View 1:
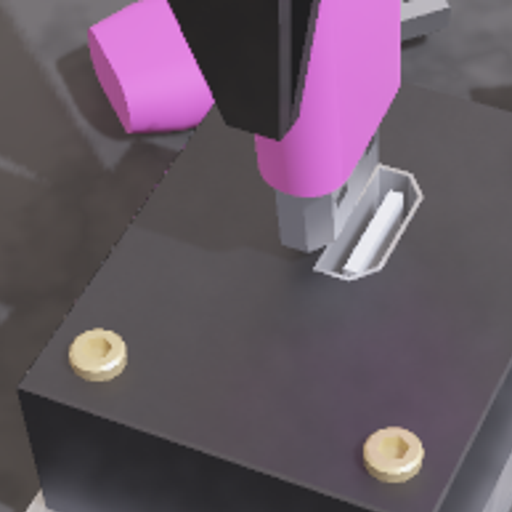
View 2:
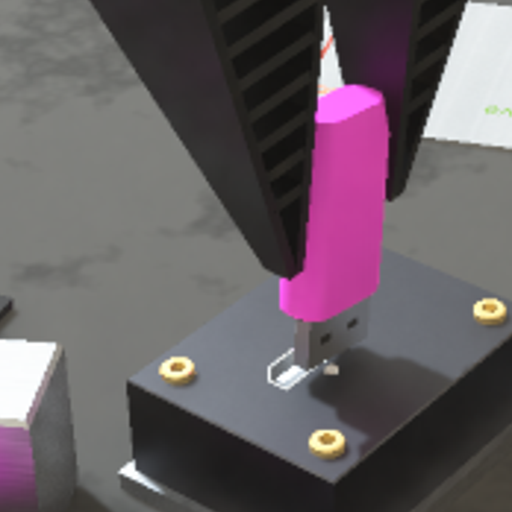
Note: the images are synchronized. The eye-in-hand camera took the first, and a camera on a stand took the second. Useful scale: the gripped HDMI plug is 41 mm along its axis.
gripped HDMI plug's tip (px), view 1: (335, 196)
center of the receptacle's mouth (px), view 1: (374, 224)
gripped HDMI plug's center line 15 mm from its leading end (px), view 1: (327, 70)
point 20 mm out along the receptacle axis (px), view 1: (380, 35)
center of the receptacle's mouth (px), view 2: (304, 358)
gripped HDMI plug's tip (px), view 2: (326, 350)
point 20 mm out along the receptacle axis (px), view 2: (299, 248)
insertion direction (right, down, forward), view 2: [0.03, 0.85, 0.53]
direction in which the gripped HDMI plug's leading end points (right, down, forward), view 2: [-0.05, 0.90, 0.44]
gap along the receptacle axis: 0.003 m
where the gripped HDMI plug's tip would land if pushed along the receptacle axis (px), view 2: (326, 364)
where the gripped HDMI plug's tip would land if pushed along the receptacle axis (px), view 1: (335, 218)
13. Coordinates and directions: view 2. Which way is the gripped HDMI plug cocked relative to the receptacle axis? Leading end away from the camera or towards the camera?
towards
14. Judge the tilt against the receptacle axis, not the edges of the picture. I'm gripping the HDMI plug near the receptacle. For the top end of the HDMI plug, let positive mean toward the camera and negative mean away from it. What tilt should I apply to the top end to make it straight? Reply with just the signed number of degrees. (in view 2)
6
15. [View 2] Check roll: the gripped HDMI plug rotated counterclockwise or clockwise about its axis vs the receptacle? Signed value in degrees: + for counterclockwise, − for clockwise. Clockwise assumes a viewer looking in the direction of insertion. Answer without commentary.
-1
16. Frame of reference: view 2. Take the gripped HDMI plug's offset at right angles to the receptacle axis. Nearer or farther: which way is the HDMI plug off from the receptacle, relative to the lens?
Nearer
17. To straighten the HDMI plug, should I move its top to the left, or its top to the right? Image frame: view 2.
Top to the left
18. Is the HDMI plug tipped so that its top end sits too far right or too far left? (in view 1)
left
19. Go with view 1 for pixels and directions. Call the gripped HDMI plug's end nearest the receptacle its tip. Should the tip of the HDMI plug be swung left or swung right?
It should be swung left.
